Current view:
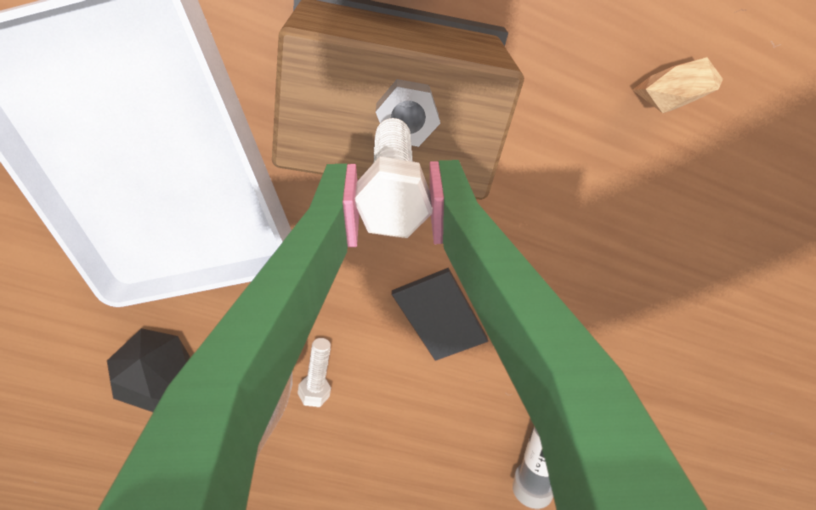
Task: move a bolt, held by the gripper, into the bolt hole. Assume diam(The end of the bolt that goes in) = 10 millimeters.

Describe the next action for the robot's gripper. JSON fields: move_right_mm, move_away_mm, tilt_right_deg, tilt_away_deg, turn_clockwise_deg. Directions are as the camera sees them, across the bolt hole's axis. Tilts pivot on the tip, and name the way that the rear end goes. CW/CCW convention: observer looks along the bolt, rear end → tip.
{"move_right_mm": 4.7, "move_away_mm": -0.1, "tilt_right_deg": 0, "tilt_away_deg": 0, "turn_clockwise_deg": 0}
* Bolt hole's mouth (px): [408, 117]
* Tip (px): [392, 134]
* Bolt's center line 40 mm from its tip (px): [393, 204]
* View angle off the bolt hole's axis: 20.9°
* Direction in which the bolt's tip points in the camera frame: [-0.03, -0.57, 0.82]

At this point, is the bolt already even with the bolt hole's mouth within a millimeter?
No
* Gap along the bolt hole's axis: 11.9 mm
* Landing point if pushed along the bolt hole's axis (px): [392, 118]
